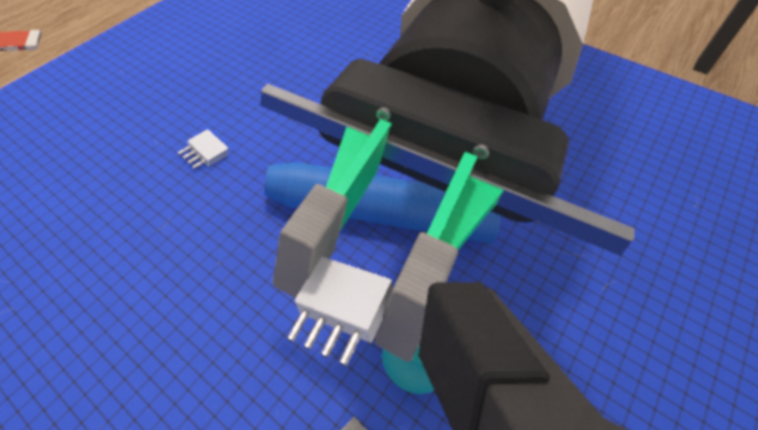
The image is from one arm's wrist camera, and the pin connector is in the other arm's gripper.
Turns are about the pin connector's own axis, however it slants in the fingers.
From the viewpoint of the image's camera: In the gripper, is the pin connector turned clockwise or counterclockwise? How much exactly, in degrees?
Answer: 18° counterclockwise
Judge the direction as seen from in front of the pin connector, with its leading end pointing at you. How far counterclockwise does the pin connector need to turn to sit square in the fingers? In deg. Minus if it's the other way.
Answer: -18
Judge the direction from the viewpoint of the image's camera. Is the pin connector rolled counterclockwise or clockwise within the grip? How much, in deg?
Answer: 18° counterclockwise
